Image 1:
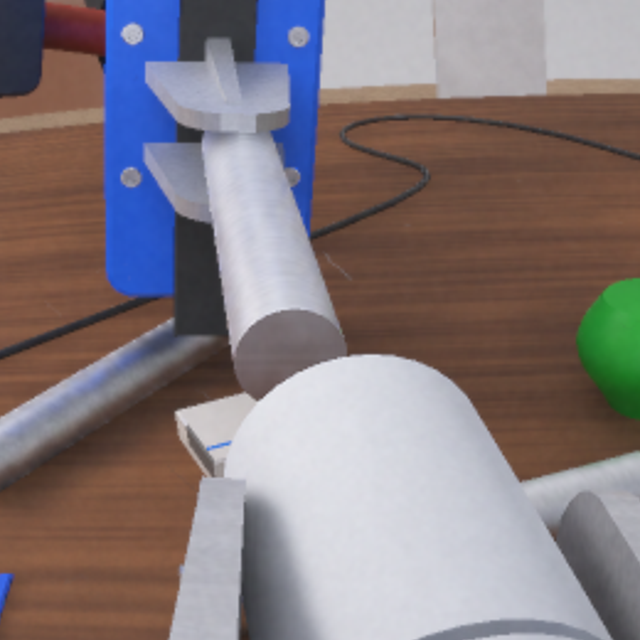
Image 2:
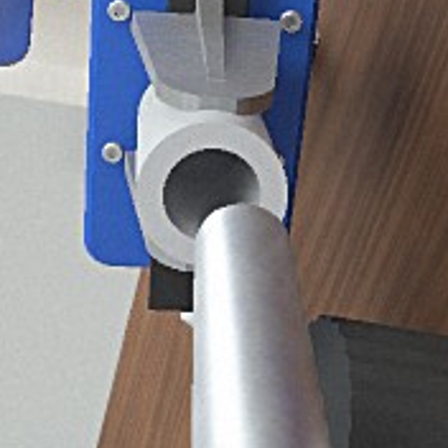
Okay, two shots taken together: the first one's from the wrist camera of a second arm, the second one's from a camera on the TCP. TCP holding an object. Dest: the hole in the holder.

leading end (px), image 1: [291, 360]
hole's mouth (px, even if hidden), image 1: [357, 475]
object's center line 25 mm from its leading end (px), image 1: [270, 275]
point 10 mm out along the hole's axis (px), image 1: [338, 423]
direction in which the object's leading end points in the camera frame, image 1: [0.13, 0.51, -0.85]
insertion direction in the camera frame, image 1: [0.16, 0.48, -0.86]
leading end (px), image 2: [242, 249]
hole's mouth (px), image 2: [211, 195]
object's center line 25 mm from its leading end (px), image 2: [250, 325]
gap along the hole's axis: 30.2 mm
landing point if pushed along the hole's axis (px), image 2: [228, 186]
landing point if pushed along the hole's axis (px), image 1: [337, 498]

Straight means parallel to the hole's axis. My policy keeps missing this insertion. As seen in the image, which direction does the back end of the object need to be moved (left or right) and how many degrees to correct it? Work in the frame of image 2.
Right, 3 degrees

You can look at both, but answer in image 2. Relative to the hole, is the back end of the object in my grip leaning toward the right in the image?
No

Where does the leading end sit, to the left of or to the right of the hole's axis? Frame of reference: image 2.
right

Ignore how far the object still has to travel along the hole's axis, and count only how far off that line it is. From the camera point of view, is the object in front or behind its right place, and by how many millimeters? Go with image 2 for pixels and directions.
In front, 1.0 mm

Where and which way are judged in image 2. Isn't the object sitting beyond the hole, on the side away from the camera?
No

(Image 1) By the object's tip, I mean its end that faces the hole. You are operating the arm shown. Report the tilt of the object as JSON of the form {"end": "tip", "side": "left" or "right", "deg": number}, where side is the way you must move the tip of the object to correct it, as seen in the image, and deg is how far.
{"end": "tip", "side": "right", "deg": 2}

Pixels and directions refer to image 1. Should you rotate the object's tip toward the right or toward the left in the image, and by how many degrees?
Toward the right, 2°

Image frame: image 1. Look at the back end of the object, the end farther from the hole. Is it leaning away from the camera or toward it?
Toward it

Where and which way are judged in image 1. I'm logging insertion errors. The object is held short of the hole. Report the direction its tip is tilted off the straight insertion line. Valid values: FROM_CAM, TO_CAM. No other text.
FROM_CAM
